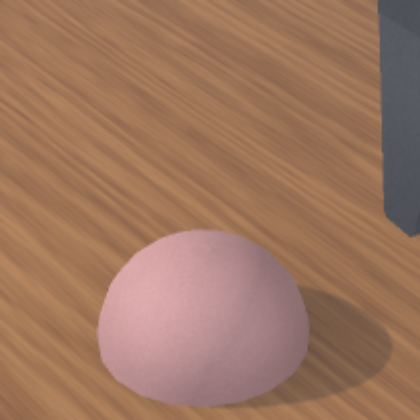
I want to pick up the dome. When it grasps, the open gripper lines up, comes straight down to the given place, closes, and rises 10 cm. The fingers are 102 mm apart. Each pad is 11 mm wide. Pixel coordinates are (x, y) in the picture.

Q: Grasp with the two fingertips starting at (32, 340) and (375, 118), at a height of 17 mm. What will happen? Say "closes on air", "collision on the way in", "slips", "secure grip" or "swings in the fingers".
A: slips
